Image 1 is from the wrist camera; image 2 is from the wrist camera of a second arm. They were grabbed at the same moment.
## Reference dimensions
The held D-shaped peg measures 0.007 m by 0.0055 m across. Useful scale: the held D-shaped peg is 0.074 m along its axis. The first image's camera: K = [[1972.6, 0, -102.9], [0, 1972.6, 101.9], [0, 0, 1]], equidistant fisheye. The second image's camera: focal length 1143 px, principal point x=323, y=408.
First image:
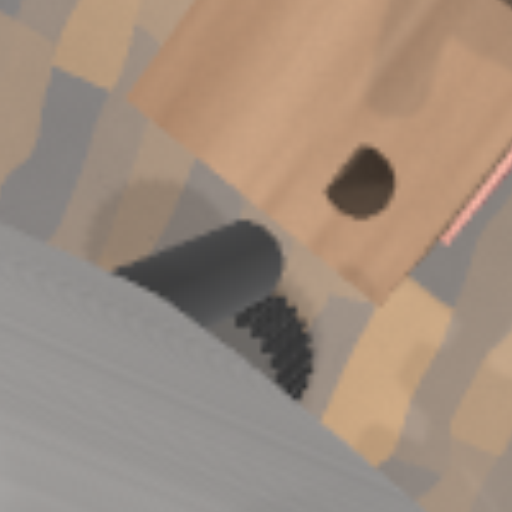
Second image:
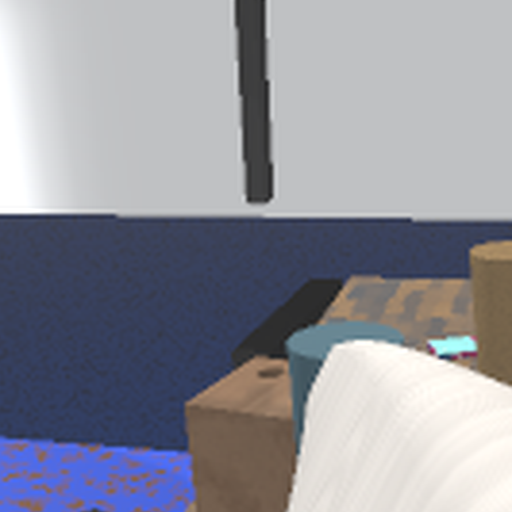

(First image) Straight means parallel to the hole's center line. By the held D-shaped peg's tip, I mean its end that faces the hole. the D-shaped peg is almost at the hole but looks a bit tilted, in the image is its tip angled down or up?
its tip is angled down.
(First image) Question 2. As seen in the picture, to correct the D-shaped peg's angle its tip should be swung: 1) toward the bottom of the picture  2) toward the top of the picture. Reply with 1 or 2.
2
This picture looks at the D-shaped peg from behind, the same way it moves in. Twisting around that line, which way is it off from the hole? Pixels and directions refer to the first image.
Counterclockwise.
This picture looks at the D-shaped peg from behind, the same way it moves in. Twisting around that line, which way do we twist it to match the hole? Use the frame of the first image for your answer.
Clockwise.
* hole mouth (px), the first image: x=358, y=181
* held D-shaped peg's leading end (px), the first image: x=243, y=262
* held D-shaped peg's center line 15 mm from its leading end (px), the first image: x=186, y=288
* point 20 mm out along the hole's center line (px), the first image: x=311, y=218
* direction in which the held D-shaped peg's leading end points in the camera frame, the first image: [0.45, -0.06, 0.89]
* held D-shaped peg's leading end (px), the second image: x=261, y=201
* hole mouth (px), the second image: x=272, y=373
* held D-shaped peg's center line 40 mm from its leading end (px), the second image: x=251, y=17
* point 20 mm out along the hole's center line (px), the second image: x=266, y=293
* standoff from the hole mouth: 42 mm
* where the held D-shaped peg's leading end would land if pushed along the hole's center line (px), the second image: x=274, y=373
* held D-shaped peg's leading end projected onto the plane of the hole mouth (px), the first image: x=355, y=176
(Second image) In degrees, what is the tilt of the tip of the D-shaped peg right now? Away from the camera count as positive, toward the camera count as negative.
+4°
